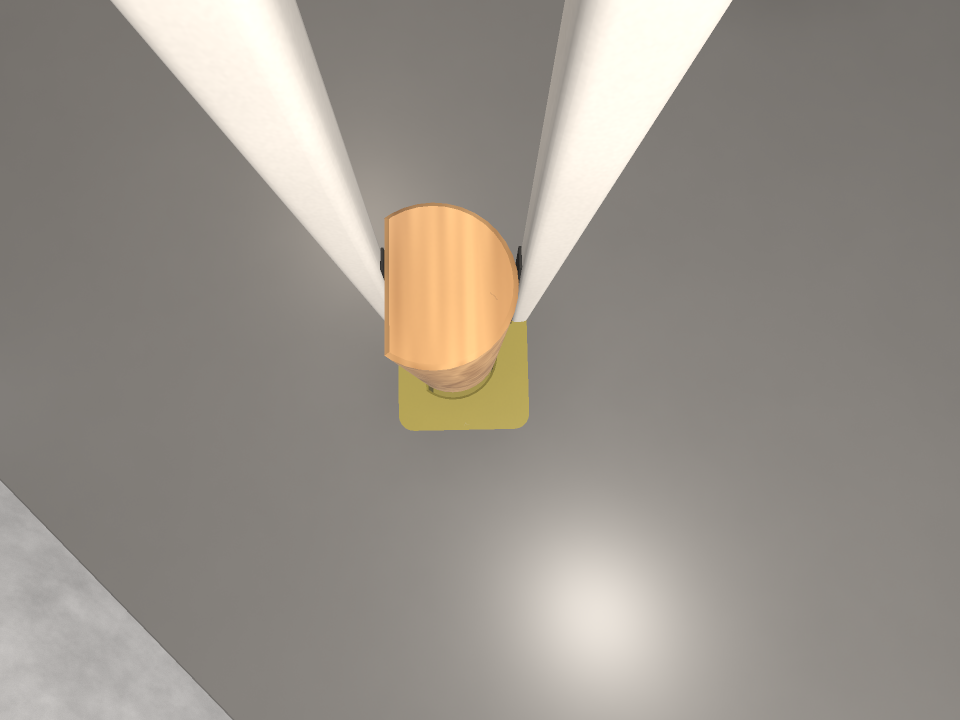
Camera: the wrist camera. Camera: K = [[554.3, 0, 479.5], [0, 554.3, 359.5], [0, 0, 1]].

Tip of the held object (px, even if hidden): (452, 347)
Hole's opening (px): (453, 355)
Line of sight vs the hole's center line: 6.6°
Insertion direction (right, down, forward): [-0.01, 0.10, 0.99]
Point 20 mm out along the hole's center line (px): (451, 350)
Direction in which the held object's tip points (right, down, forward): [-0.01, 0.10, 0.99]
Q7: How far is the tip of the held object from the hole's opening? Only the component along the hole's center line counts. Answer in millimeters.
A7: Unclear when looking along the axis: about 6 to 33 mm. A look from the side would help.
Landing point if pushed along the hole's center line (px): (454, 355)
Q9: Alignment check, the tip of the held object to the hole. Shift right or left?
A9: Left
